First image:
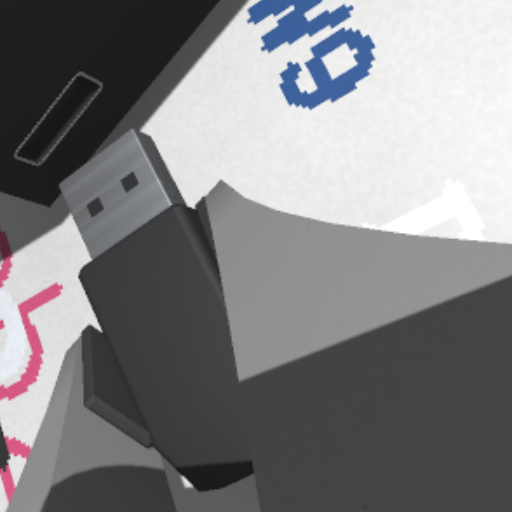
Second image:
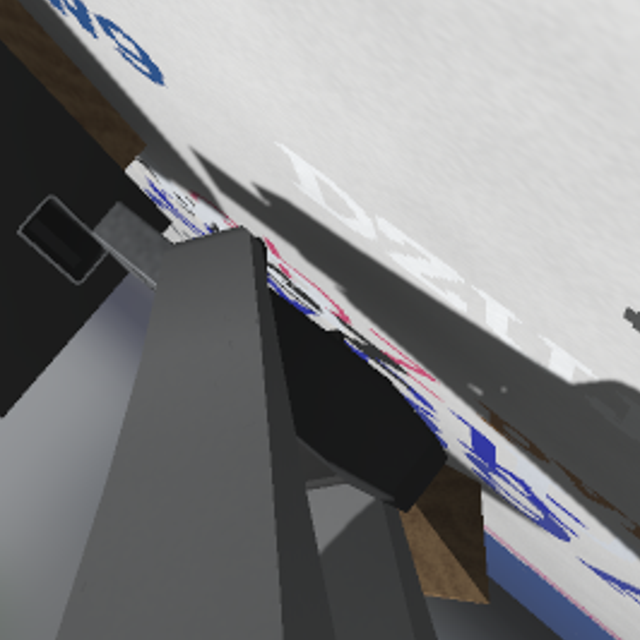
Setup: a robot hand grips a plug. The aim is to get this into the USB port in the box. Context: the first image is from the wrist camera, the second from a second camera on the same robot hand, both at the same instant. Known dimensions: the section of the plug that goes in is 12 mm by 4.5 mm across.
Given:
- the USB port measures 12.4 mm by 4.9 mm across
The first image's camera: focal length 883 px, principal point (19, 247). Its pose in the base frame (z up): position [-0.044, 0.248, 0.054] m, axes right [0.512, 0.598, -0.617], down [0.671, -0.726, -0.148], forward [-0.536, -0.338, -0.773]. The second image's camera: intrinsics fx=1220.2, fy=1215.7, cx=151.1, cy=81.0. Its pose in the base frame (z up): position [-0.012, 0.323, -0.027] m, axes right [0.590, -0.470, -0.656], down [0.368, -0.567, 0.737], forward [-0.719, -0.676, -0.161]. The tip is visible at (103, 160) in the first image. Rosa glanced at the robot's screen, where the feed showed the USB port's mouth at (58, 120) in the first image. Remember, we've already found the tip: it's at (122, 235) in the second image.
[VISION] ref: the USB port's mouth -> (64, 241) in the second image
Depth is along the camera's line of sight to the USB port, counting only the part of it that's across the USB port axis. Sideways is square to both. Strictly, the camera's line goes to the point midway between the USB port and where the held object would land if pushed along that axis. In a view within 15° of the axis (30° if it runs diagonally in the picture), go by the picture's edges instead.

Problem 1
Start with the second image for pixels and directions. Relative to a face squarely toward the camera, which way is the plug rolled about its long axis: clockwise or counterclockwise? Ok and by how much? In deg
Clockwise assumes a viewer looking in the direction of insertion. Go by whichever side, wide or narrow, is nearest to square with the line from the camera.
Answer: Clockwise, 3.9°
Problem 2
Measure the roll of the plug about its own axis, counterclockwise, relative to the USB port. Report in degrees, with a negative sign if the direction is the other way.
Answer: 0.0
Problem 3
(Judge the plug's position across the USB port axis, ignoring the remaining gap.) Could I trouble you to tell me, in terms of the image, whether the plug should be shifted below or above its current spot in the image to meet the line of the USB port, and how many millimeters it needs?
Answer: Below, 4 mm
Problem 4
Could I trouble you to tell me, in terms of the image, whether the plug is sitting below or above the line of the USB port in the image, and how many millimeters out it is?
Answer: Above, 4 mm
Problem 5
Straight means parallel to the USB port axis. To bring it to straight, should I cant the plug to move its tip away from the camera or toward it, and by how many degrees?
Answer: Tip away from the camera, 15.1°
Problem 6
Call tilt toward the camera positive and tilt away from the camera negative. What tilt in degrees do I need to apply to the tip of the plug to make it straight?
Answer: -15.1°
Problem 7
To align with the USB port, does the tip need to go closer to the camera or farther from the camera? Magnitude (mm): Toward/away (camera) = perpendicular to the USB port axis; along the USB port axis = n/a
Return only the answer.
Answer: 0 mm
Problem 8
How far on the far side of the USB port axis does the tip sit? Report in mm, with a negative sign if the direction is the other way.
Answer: 0
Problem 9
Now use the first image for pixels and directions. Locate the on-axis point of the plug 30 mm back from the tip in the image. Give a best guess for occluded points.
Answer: (212, 383)
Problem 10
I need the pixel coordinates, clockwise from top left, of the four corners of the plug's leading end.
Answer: (56, 184), (132, 126), (151, 135), (77, 191)
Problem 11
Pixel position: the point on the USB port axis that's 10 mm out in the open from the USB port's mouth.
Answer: (105, 172)
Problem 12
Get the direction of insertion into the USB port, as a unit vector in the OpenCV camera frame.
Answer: [-0.51, -0.67, 0.54]
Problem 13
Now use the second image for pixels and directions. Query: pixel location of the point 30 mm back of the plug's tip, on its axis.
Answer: (338, 409)
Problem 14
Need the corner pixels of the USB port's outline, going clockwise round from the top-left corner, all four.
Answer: (50, 196), (107, 250), (78, 283), (19, 230)
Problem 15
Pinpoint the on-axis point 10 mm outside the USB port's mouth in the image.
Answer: (116, 284)
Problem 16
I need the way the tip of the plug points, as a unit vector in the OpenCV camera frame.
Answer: [-0.70, -0.49, 0.52]
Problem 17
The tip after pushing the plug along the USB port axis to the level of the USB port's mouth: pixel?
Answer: (92, 212)
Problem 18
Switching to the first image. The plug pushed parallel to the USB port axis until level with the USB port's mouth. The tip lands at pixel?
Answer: (77, 131)
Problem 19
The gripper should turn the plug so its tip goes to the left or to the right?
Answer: So the tip goes to the left.
